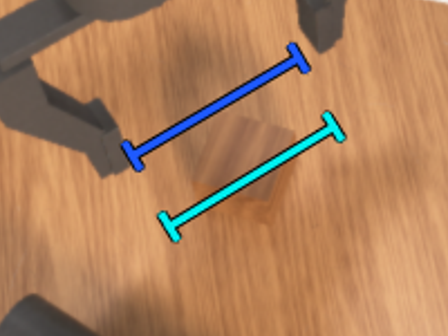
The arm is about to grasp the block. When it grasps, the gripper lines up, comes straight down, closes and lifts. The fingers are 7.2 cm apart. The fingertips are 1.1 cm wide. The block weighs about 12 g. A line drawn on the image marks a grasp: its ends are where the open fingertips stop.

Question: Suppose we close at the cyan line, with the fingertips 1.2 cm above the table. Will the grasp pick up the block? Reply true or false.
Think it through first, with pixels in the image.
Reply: Open fingertips: (169, 226) and (333, 126)
Way in: clear.
The fingers overlap it by 1.1 cm from their tips.
Width at the pads: 4.1 cm
Once gripped, the pads press on it about 10° from head-on.
Weight: about 12 g
Center of mass: (245, 168), 0.4 cm horizontally from the middle of where it's gripped
The pads can hold that.
Answer: true
